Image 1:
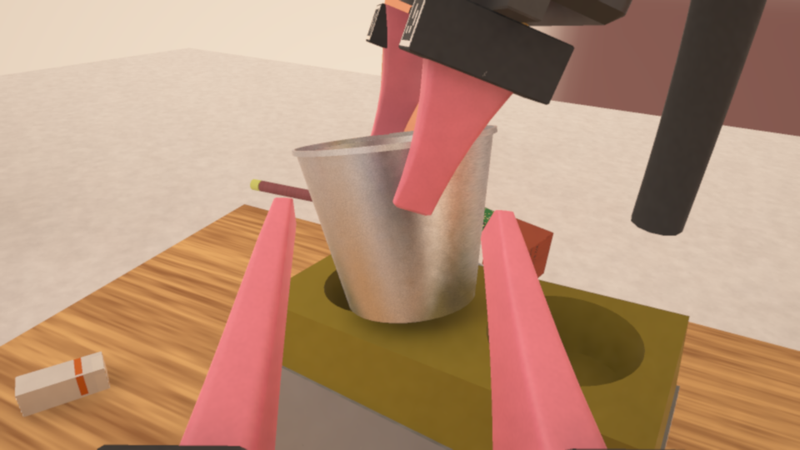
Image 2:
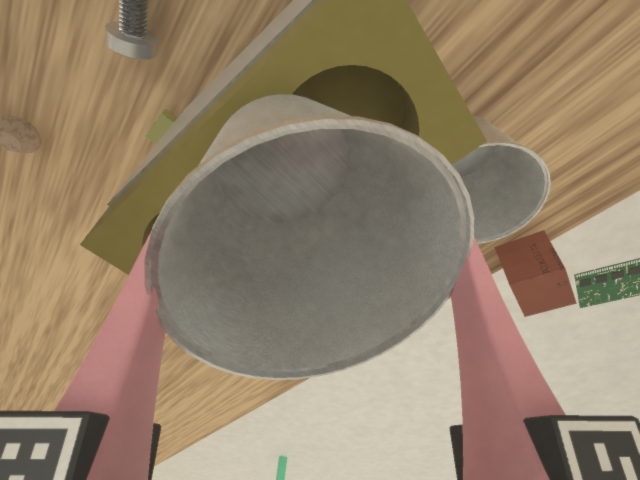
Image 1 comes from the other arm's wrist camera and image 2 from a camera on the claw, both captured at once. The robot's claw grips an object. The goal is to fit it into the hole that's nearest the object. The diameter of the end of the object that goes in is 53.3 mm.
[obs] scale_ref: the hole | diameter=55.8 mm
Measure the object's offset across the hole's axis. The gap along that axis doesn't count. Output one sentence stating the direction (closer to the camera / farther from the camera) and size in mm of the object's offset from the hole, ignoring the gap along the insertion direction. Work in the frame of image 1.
The object is 22.8 mm closer to the camera.

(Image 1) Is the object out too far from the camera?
No

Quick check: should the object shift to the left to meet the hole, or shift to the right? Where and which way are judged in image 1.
It should shift to the left.

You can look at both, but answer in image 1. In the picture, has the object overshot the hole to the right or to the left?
It has overshot to the right.

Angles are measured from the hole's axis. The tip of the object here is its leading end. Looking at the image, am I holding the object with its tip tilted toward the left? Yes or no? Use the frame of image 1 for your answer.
No

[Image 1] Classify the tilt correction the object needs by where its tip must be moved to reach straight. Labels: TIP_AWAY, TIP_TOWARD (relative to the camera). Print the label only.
TIP_AWAY
